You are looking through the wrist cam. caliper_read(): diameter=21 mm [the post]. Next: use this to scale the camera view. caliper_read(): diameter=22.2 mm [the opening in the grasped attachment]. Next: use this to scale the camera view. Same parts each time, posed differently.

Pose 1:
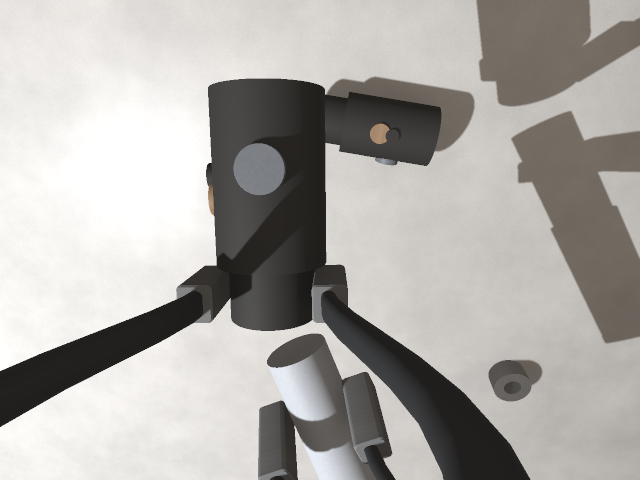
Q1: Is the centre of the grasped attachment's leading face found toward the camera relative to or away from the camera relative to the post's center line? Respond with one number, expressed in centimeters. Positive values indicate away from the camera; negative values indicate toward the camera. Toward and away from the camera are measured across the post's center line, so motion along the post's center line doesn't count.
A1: -0.5
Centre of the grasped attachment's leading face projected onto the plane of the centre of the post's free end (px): [292, 358]
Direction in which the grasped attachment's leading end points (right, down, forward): [0.01, 0.99, 0.16]

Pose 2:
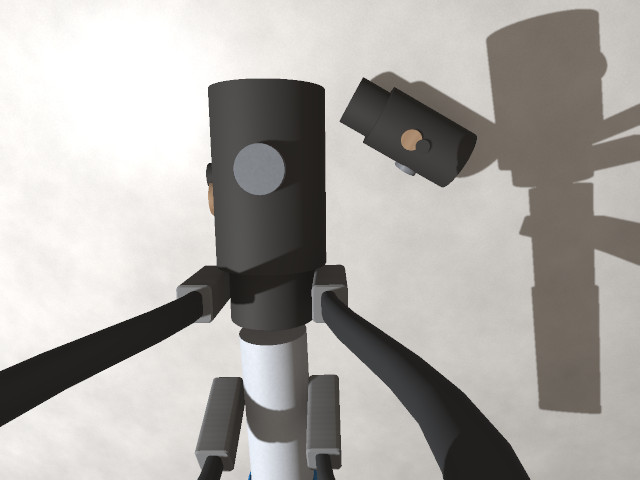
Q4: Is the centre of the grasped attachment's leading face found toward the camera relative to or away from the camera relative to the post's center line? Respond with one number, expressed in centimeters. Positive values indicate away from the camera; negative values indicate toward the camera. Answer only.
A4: +0.3
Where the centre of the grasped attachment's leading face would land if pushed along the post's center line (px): [274, 326]
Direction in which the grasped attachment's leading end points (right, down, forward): [0.01, 0.99, 0.16]

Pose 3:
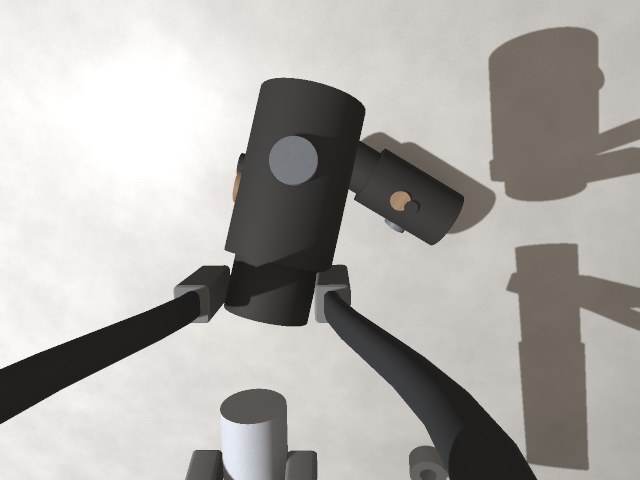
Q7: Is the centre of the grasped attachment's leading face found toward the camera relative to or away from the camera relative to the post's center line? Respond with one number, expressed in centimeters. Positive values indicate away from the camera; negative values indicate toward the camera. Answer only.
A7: +0.2
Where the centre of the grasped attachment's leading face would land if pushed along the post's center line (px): [268, 400]
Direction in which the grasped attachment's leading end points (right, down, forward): [-0.22, 0.98, -0.01]

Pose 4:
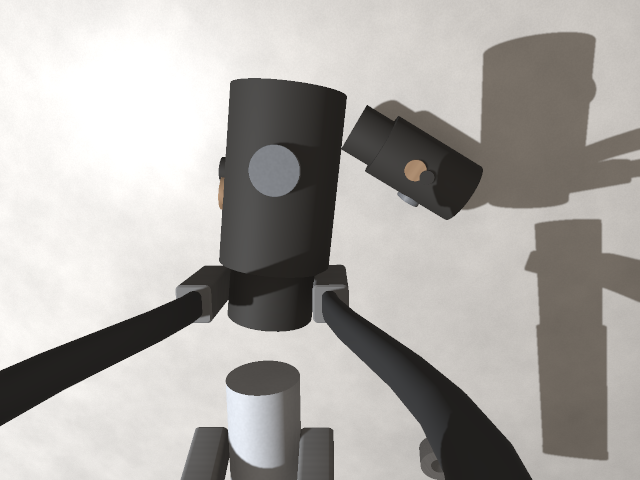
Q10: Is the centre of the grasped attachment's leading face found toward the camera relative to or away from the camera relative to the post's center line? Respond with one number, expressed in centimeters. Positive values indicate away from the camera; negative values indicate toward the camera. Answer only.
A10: +1.7
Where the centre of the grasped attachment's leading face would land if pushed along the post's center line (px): [271, 352]
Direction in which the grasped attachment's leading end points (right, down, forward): [-0.10, 0.98, 0.17]

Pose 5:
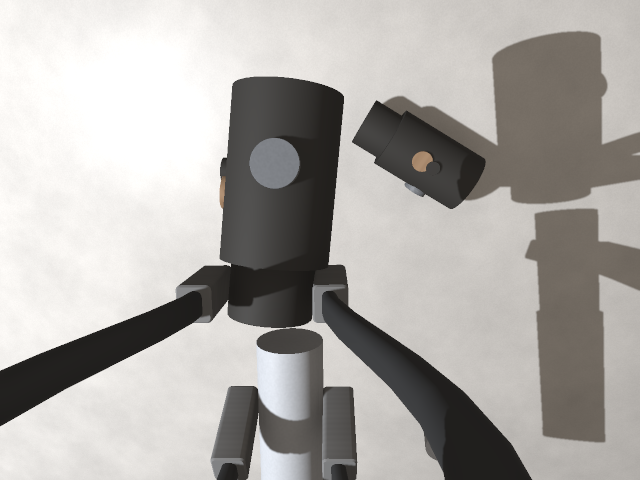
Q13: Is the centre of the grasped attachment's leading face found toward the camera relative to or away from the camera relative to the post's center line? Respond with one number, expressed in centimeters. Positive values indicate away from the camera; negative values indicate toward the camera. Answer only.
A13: +0.2
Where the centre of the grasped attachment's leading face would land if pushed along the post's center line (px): [270, 338]
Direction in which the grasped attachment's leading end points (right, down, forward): [-0.09, 0.99, 0.08]

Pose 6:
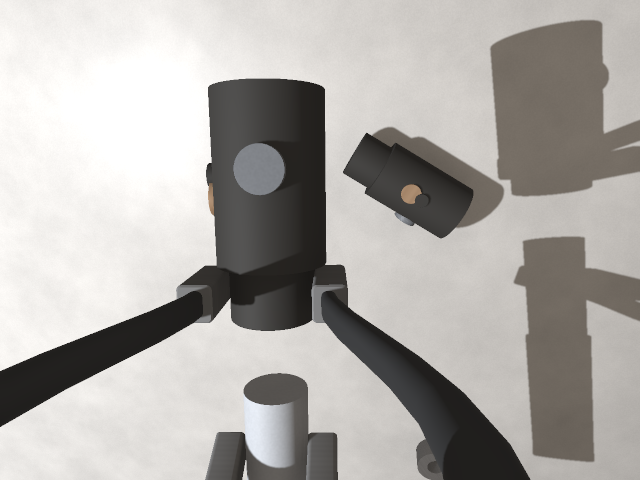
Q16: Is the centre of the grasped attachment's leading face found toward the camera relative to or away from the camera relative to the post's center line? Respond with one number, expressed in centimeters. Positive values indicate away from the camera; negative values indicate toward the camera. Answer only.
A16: 0.0
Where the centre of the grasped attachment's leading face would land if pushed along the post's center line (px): [275, 388]
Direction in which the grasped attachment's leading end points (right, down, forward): [0.01, 0.99, 0.16]

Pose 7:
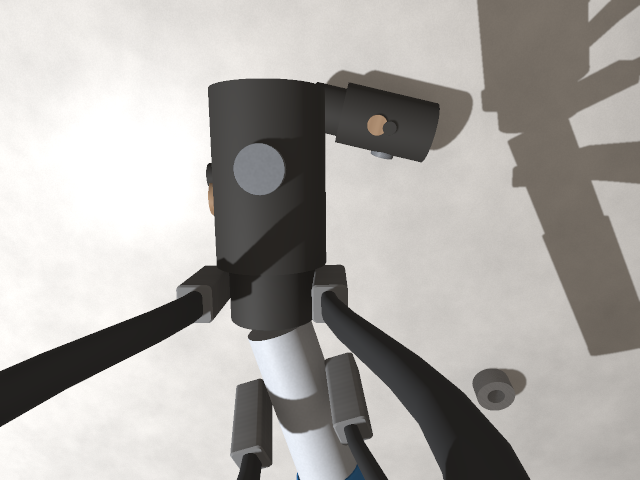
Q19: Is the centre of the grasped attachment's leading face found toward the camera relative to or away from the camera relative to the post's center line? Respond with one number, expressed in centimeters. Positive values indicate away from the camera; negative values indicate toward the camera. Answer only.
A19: -0.2
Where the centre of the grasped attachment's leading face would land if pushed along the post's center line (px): [277, 327]
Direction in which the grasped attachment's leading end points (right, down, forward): [0.01, 0.99, 0.16]

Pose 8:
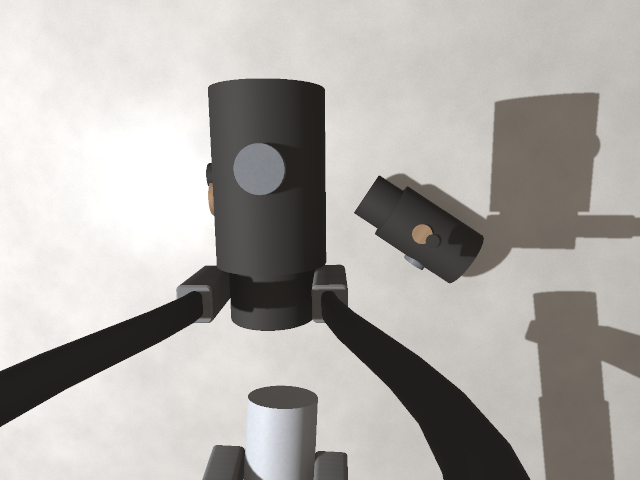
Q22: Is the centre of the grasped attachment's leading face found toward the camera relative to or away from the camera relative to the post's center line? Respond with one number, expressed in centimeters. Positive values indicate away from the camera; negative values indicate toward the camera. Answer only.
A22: +0.7
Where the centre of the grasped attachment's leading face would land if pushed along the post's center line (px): [270, 388]
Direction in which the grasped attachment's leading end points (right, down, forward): [0.01, 0.99, 0.16]
